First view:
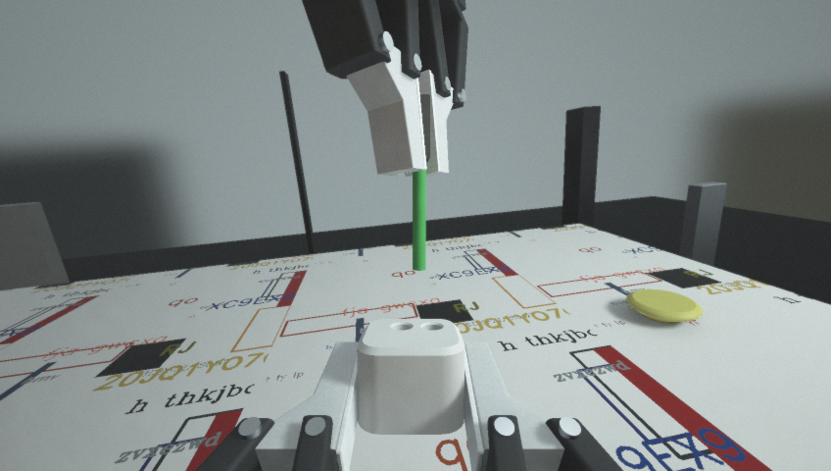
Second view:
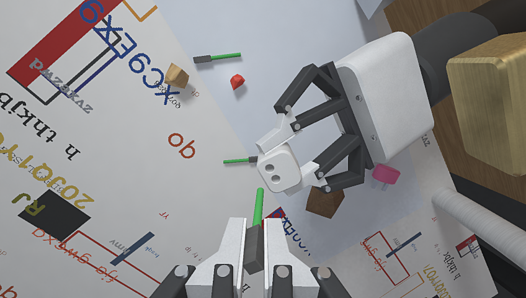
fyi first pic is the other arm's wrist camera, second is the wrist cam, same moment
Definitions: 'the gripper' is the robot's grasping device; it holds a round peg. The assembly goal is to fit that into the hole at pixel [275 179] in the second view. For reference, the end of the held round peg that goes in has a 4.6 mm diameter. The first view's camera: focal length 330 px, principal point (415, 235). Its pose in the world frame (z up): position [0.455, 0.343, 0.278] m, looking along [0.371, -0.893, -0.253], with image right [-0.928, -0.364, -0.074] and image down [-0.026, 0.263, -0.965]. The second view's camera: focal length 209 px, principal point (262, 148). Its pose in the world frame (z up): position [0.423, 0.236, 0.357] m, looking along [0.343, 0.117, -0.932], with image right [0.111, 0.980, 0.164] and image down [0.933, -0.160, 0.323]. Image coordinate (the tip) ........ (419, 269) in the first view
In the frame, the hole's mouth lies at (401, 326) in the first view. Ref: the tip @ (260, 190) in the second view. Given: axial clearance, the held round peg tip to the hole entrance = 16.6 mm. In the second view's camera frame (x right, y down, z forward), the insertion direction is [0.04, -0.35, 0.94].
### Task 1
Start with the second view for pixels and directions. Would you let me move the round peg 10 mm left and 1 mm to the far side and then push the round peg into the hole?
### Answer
Not yet. That move goes the wrong way. Shift the round peg 10 mm right and 1 mm to the far side. Then slide it straight in.

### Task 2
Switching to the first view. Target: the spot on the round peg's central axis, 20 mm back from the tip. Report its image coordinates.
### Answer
(419, 210)

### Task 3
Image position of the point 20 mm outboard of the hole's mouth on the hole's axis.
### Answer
(401, 263)

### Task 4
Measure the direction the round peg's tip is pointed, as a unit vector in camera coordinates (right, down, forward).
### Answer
[0.00, 1.00, 0.06]

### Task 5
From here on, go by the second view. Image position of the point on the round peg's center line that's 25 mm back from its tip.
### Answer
(257, 215)

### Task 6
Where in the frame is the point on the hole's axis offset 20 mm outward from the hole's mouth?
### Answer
(276, 194)

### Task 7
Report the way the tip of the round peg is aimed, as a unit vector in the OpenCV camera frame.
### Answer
[0.04, -0.35, 0.93]

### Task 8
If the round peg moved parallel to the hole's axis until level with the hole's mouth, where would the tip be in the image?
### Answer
(261, 178)

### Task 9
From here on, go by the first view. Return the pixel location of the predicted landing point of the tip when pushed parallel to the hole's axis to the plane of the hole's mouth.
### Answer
(419, 317)
